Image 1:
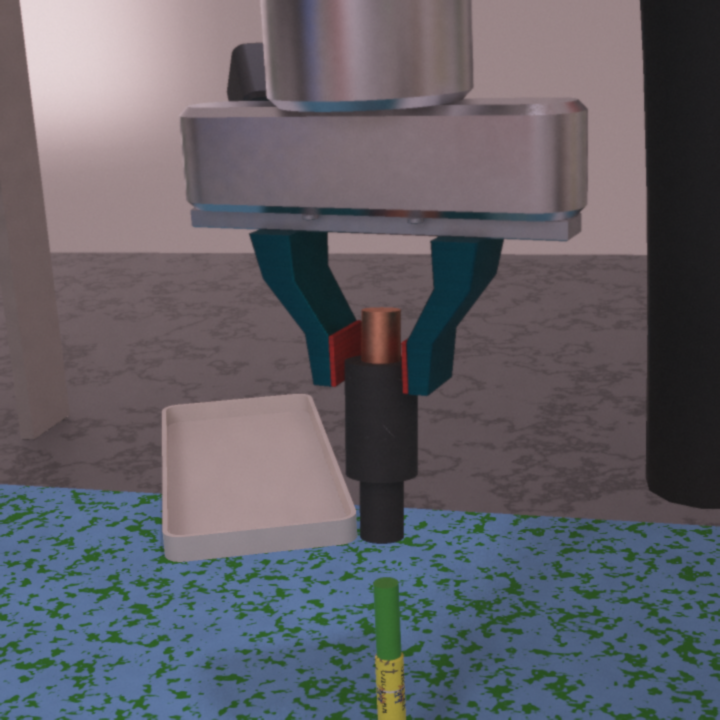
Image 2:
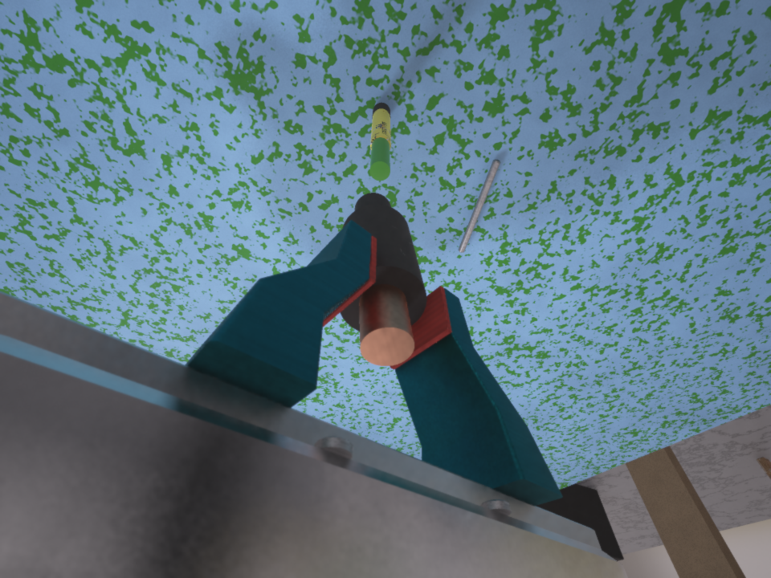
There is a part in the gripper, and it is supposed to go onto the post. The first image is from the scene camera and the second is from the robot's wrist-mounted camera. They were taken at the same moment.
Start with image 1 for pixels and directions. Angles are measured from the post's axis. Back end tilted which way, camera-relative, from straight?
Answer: Away from the camera.
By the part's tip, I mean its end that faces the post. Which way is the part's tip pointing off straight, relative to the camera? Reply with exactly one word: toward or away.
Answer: toward
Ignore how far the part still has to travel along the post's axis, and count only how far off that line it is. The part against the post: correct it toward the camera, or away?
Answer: away
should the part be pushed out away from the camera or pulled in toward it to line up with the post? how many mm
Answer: pushed out away from the camera, 7 mm
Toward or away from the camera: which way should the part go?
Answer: Away from the camera
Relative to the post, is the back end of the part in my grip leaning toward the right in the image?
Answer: Yes
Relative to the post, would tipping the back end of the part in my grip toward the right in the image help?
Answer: No
